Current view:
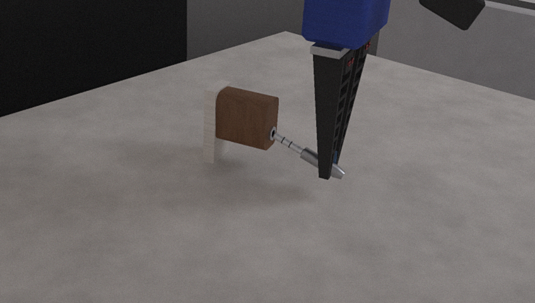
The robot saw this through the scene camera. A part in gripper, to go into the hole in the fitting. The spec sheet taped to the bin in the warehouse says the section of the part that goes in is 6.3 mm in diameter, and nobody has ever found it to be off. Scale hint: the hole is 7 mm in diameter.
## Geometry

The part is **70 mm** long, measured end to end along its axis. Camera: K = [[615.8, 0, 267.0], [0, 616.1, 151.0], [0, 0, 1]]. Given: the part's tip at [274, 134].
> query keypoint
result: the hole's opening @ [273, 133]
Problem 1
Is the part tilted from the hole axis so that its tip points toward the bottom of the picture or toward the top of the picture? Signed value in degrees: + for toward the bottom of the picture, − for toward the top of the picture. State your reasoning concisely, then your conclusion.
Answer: Tip at [274, 134]
50 mm back along its center line: [322, 163]
If it were straight, that would be at [327, 148]
The difference has a component of 16.7 px toward the bottom of the picture
At about 1.16 px/mm, that's 16.7 / 1.16 = 14.4 mm
Its back end leans asin(14.4 / 50) = 17° that way, so its tip points toward the top of the picture
So: -17
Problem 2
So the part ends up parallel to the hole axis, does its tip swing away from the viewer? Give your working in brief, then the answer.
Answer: If it were straight, the part would be seen about 71° from end-on
It's seen about 80° from end-on
Its back end leans 80 - 71 = 9° away from the viewer, so its tip points toward the viewer
So: yes
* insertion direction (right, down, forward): [-0.91, -0.23, 0.33]
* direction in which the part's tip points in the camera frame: [-0.84, -0.51, 0.16]
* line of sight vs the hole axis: 71 deg
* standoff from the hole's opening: 7.5 mm
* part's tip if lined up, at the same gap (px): [280, 135]
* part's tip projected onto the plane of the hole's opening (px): [266, 132]
